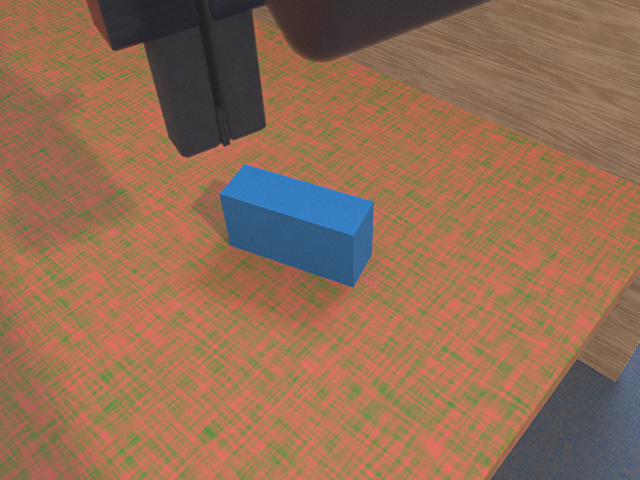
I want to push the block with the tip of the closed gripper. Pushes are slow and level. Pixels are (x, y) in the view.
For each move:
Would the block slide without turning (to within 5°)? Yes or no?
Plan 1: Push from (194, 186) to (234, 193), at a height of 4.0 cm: Yes
